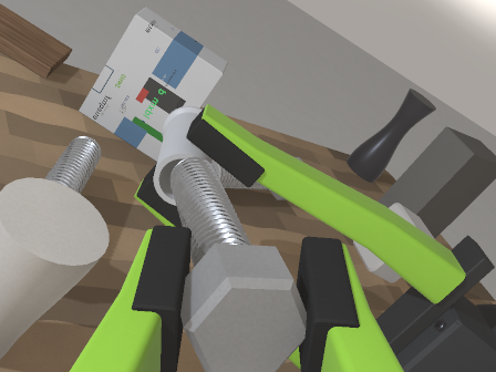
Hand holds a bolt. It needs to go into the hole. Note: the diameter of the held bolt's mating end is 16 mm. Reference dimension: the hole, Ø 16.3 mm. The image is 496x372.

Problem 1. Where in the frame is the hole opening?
[182, 180]
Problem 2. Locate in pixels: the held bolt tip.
[193, 177]
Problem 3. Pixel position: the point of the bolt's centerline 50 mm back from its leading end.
[221, 254]
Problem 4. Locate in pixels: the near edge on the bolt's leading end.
[195, 157]
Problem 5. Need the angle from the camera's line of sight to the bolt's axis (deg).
25°
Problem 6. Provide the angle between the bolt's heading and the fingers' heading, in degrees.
15°
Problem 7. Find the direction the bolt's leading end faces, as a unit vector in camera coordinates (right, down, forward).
[-0.19, -0.34, 0.92]
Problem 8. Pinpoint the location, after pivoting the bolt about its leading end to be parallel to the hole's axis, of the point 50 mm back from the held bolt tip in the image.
[184, 255]
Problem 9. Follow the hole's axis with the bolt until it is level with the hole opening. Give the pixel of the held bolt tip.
[194, 166]
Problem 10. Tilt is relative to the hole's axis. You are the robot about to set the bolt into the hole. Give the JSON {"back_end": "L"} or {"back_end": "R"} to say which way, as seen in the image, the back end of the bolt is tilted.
{"back_end": "R"}
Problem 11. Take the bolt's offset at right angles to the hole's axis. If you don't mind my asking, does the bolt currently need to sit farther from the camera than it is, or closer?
farther
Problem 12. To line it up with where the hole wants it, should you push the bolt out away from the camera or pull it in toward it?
Push out
